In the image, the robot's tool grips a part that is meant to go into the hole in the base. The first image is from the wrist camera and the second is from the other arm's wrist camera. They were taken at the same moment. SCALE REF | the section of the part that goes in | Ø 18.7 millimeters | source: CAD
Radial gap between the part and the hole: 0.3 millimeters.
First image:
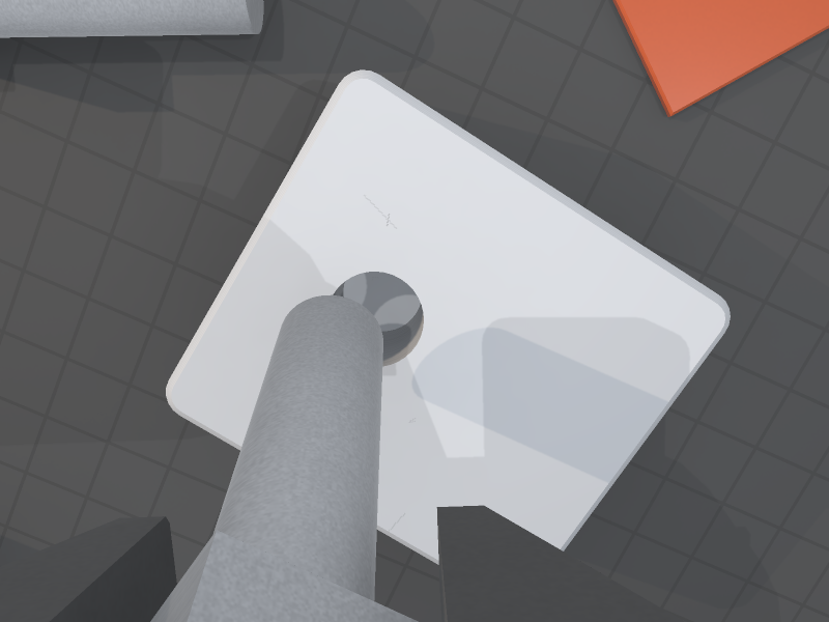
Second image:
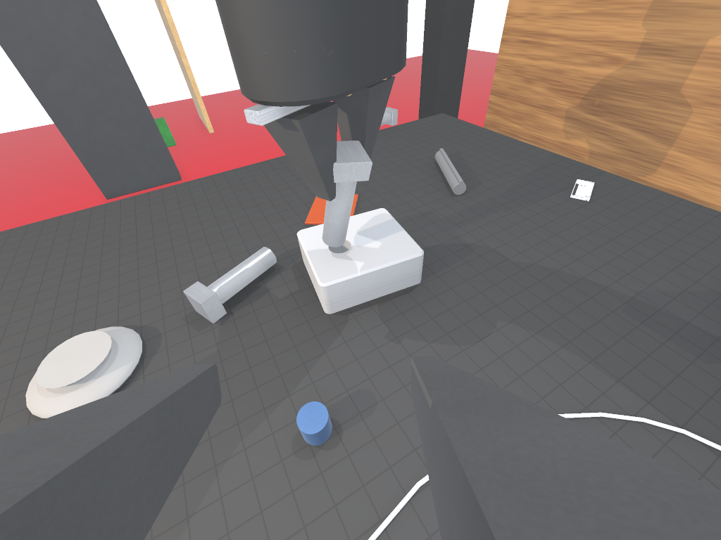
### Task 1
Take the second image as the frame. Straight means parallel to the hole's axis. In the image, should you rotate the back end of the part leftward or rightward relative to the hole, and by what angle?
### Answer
Leftward, 12.0°
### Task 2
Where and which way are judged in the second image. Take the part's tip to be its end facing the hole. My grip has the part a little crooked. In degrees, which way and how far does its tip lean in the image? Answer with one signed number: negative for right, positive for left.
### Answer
12.0°
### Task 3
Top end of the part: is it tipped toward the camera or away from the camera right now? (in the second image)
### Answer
toward
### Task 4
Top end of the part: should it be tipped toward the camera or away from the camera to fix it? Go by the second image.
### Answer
away
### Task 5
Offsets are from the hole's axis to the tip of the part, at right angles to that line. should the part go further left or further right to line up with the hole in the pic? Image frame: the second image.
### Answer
further right
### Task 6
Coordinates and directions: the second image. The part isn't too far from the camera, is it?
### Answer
No, it isn't.
